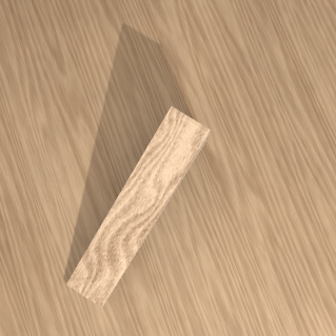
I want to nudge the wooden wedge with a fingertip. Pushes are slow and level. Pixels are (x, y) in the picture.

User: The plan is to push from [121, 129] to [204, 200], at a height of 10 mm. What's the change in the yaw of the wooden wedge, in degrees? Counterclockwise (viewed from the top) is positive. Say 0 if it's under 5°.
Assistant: -44
